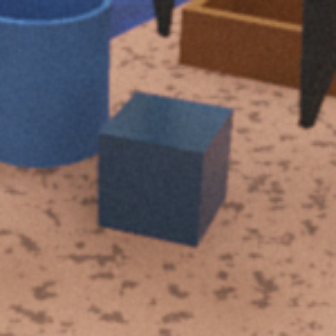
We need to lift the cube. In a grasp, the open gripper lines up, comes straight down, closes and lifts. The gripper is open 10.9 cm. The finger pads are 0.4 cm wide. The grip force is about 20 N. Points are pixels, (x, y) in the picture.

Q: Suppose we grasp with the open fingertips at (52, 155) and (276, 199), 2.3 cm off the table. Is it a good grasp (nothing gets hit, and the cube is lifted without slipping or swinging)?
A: Yes.
